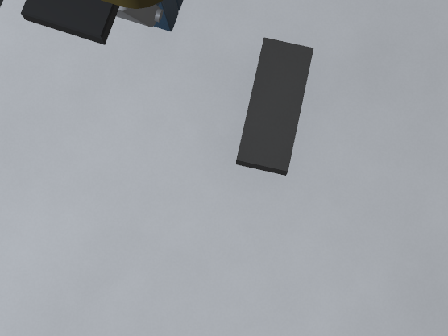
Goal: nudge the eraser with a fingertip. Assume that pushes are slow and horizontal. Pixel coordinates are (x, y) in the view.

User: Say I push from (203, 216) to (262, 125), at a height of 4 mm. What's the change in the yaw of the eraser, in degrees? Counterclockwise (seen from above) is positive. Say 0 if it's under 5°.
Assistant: 0
